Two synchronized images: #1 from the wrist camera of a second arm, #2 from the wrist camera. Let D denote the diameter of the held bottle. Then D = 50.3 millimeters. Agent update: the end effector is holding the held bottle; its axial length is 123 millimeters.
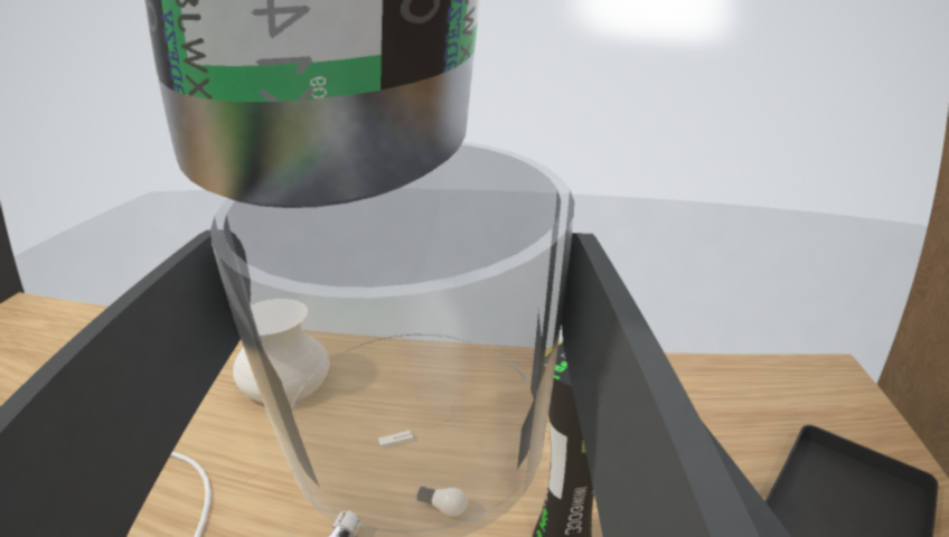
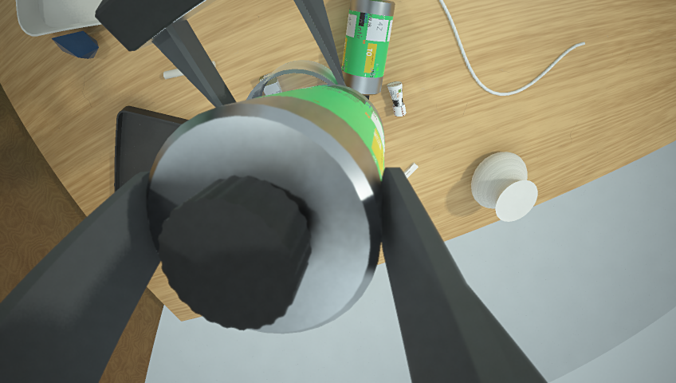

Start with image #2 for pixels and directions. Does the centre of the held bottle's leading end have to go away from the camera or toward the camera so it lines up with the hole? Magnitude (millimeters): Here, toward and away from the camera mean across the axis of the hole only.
Toward, 2.1 mm

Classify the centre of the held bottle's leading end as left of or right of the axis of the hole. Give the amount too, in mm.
Right, 18.0 mm

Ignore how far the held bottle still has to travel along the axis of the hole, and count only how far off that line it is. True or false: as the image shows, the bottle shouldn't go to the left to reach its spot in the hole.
False

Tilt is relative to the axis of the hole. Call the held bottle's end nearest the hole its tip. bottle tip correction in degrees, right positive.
-10.2

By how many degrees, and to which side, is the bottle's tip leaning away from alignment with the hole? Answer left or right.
10.2 degrees, right

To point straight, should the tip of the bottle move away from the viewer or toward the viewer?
toward

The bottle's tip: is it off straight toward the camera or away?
Away, by 5.6°.
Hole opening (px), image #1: [390, 192]
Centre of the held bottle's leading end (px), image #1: [320, 130]
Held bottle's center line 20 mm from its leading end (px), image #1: [314, 17]
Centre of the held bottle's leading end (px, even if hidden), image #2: [331, 136]
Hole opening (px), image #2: [295, 124]
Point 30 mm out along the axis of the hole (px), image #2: [290, 143]
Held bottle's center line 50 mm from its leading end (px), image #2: [310, 161]
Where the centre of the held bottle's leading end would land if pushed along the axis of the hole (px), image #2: [331, 132]
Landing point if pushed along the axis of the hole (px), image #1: [324, 167]
